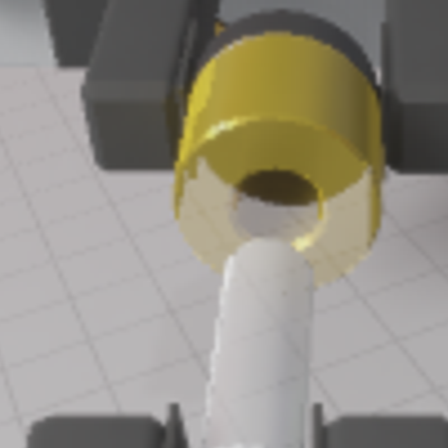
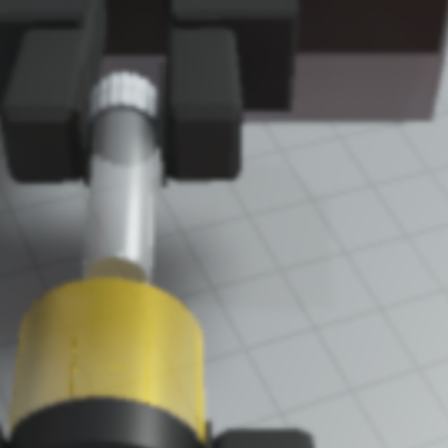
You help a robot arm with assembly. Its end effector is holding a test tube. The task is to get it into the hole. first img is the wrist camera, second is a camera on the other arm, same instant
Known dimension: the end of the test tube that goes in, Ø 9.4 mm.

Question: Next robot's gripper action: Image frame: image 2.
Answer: It's lined up and straight, so slide it straight in.
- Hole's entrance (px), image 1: (277, 211)
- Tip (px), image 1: (270, 271)
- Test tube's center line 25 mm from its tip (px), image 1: (254, 442)
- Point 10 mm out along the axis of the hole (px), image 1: (272, 266)
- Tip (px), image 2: (116, 279)
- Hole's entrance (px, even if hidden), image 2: (112, 340)
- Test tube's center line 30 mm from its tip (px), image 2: (124, 139)
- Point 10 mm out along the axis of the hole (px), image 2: (115, 284)
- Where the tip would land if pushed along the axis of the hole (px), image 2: (114, 340)
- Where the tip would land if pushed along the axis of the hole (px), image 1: (276, 211)
